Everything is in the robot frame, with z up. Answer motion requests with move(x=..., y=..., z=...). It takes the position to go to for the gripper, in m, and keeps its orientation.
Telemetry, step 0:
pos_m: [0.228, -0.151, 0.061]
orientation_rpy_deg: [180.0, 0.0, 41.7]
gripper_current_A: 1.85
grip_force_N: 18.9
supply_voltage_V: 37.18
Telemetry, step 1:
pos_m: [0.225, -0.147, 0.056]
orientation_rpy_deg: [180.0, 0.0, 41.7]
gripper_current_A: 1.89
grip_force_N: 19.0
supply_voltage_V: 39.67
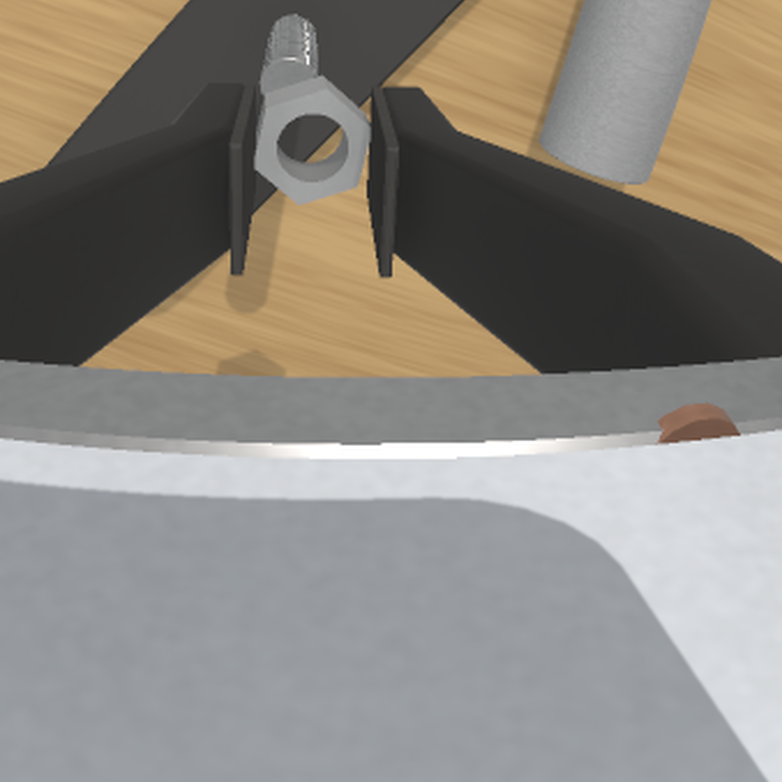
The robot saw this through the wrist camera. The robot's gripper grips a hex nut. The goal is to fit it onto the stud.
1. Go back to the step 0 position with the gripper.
move(x=0.228, y=-0.151, z=0.061)
